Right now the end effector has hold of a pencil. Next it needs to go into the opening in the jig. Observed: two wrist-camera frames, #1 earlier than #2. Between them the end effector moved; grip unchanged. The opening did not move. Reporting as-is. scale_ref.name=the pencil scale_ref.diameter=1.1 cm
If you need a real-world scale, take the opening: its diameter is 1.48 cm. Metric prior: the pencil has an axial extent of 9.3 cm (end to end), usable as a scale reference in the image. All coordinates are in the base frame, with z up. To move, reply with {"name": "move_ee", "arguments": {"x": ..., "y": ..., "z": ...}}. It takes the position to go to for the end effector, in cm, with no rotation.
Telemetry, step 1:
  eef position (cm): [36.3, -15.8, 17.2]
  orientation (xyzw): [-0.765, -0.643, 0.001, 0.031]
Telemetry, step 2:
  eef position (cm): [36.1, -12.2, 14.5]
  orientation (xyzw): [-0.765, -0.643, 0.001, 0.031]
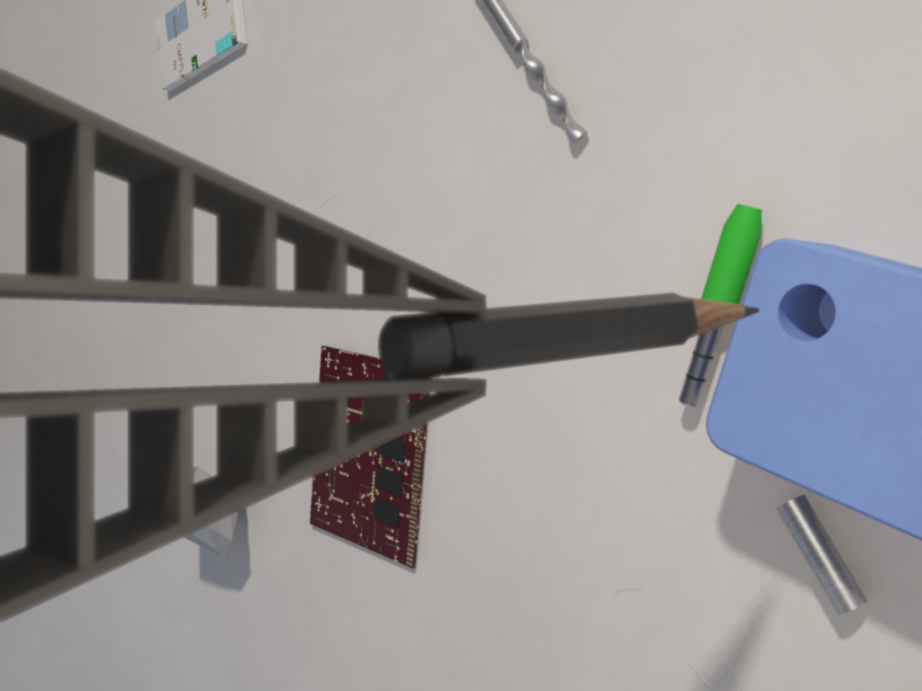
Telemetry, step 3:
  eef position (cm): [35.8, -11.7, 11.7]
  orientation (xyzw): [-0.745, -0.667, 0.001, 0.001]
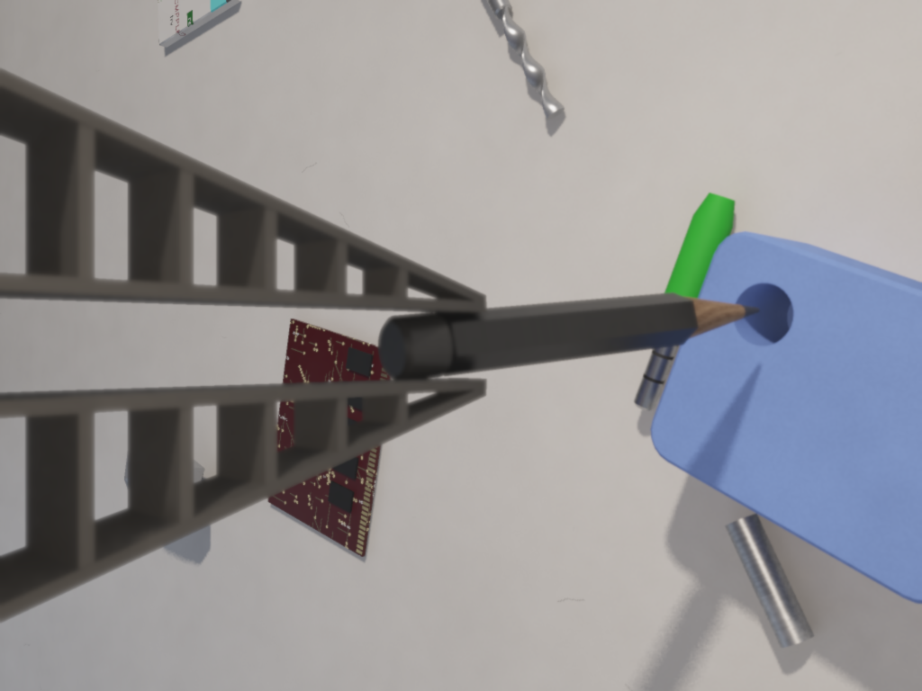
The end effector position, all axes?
[35.8, -11.7, 11.7]
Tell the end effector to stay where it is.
{"name": "move_ee", "arguments": {"x": 35.8, "y": -11.7, "z": 11.7}}
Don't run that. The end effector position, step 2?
[36.1, -12.2, 14.5]
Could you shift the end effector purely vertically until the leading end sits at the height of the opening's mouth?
{"name": "move_ee", "arguments": {"x": 35.8, "y": -11.7, "z": 10.6}}
